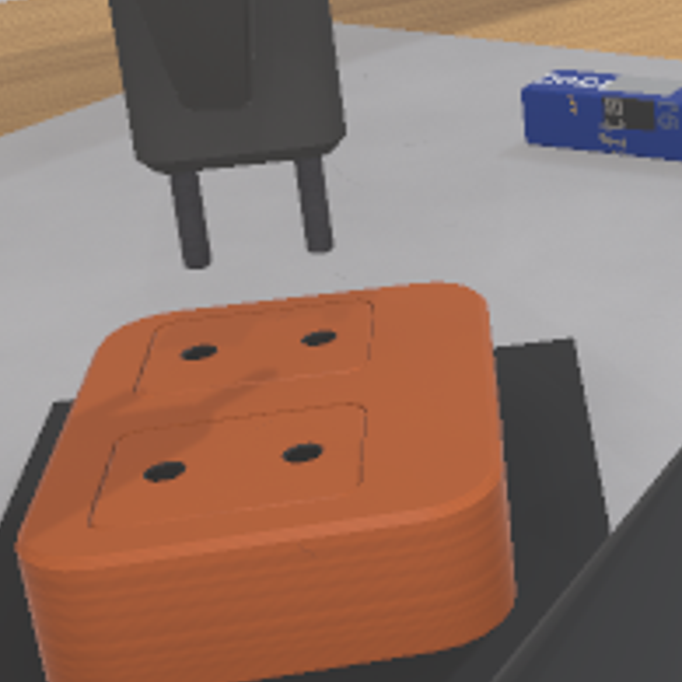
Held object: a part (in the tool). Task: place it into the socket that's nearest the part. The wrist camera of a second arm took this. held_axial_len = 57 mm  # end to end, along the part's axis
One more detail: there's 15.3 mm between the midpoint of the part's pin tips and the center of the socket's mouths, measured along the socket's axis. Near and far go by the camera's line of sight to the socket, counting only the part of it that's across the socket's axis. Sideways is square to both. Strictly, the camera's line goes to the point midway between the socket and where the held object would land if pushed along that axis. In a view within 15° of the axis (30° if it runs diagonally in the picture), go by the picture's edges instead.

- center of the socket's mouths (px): [259, 345]
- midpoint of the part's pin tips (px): [260, 258]
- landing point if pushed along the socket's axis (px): [274, 343]
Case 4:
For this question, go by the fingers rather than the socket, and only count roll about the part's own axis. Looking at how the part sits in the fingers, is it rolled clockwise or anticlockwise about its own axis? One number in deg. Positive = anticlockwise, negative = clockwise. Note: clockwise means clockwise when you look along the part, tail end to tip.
15.5
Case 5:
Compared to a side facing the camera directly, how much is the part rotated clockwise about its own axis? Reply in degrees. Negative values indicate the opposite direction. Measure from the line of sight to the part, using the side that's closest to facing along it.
4.1
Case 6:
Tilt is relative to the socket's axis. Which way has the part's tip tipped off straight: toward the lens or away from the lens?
Toward the lens, by 3.5°.
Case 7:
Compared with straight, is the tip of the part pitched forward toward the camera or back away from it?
The tip is pitched forward toward the camera.
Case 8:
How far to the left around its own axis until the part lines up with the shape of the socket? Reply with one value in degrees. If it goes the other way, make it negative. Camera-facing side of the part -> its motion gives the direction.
3.7
